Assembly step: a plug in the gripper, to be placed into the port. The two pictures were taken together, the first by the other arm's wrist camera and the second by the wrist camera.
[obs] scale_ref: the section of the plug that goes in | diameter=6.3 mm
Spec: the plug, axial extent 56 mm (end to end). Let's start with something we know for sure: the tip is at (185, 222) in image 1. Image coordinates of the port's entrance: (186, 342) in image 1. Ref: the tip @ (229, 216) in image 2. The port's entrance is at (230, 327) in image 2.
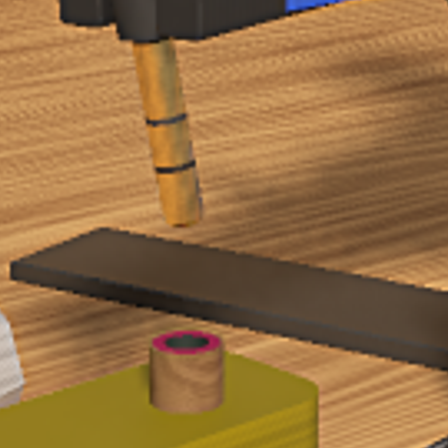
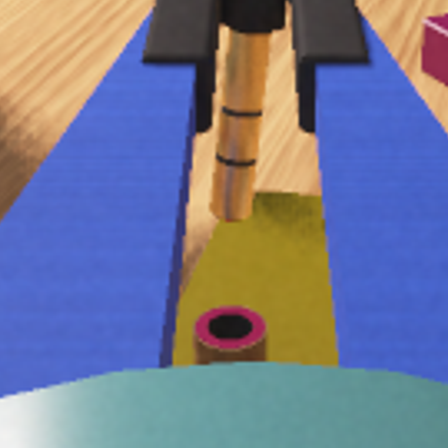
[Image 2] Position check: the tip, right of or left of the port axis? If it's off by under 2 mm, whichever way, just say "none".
none
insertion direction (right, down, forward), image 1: [0.00, 0.98, 0.21]
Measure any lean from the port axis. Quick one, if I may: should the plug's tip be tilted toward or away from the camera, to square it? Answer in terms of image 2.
Away
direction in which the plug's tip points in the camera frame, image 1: [0.16, 0.96, 0.25]
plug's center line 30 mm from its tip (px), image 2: (251, 23)
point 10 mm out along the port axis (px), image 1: (185, 280)
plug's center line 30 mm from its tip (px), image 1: (150, 33)
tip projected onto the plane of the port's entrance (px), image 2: (230, 326)
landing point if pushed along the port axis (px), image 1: (186, 342)
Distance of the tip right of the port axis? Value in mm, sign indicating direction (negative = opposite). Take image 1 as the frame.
0.0
